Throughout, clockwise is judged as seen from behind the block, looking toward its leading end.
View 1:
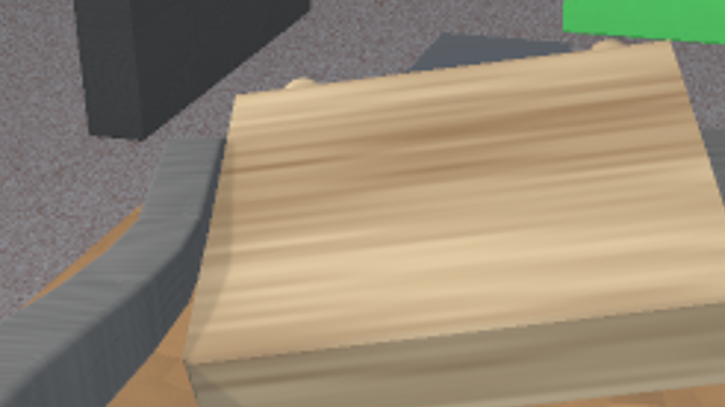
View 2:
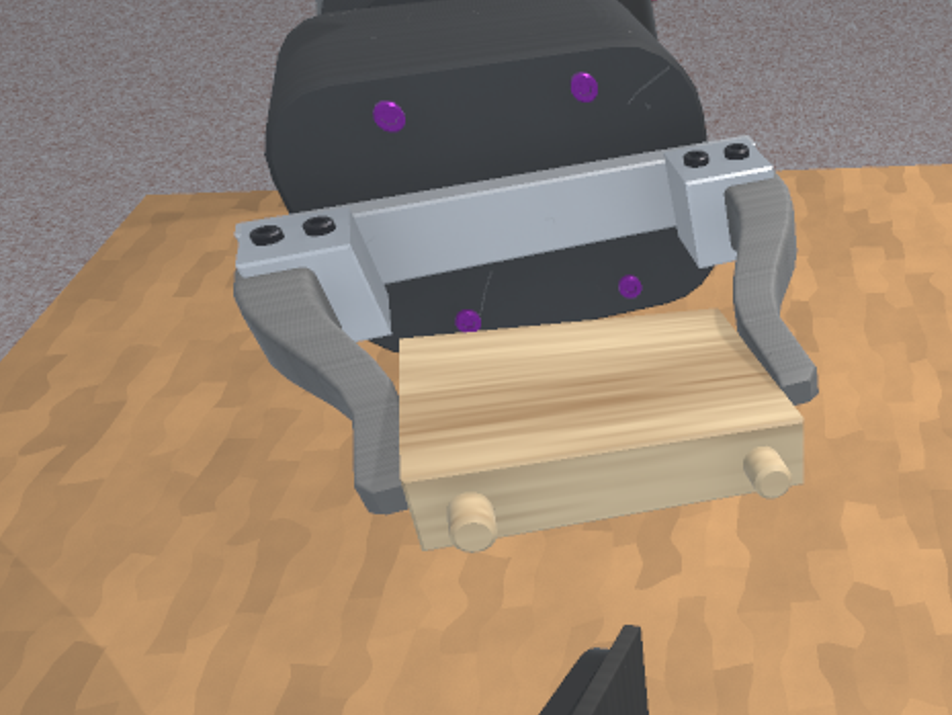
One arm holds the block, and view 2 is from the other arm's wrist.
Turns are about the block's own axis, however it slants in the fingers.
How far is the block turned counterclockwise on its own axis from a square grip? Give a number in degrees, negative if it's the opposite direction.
+7
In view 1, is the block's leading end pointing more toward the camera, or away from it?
Away
